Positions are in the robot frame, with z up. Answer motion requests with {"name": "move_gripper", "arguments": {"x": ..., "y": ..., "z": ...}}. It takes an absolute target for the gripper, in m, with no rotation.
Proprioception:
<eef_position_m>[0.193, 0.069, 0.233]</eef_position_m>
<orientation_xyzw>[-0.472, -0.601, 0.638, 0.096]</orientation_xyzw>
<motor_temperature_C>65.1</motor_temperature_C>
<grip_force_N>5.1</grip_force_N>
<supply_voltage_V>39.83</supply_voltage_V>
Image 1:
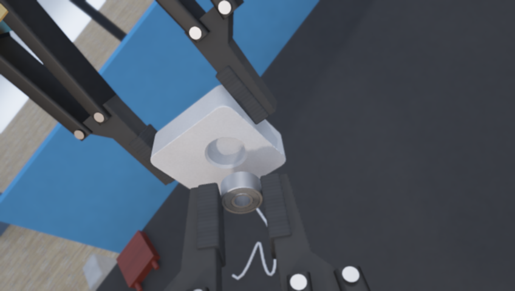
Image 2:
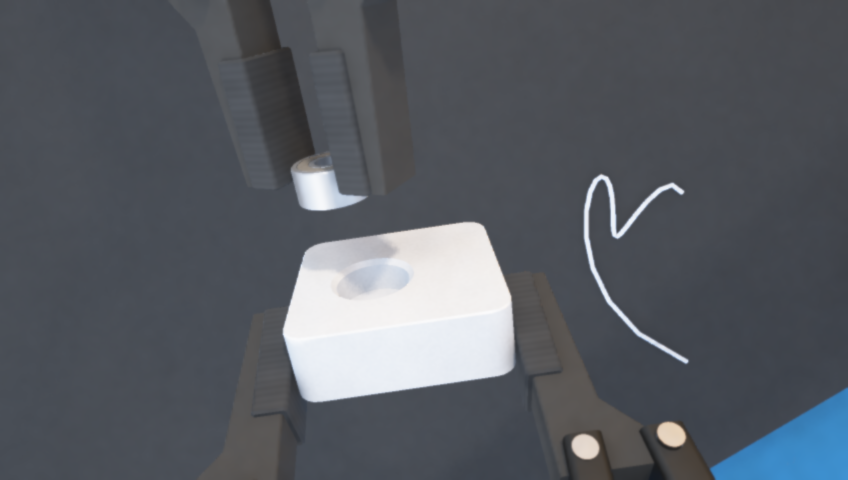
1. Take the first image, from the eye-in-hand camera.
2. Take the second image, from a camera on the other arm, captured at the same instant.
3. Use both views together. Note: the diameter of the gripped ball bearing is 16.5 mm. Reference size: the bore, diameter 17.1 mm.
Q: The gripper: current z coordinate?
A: 0.233 m
